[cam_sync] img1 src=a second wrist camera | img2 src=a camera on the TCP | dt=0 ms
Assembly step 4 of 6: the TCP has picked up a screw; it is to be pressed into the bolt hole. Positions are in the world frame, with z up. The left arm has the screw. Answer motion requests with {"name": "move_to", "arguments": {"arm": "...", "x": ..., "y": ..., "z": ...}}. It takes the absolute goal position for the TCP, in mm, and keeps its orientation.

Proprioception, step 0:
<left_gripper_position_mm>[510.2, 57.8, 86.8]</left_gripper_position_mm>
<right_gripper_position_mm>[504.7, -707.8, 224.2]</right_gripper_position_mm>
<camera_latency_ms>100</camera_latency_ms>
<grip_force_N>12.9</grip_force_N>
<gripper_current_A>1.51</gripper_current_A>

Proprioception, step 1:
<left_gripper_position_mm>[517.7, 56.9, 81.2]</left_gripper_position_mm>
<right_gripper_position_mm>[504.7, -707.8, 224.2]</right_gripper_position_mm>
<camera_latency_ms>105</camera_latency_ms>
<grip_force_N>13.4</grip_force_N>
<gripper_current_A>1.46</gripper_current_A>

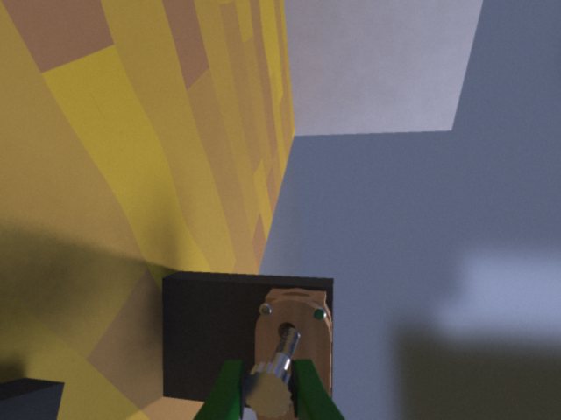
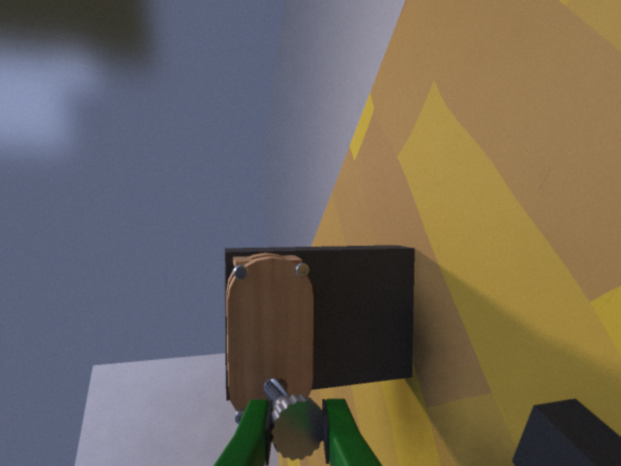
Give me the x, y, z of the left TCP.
[517.7, 56.9, 81.2]
